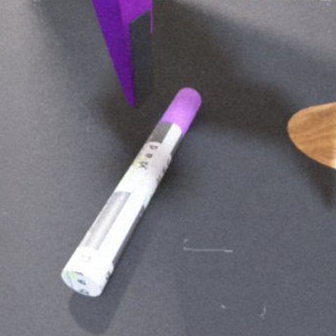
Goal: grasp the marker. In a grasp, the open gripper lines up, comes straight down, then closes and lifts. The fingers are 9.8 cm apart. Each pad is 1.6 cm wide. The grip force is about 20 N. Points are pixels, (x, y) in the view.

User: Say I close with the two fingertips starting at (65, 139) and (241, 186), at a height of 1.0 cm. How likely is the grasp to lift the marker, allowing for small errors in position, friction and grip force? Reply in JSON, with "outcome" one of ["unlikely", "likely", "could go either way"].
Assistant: {"outcome": "could go either way"}
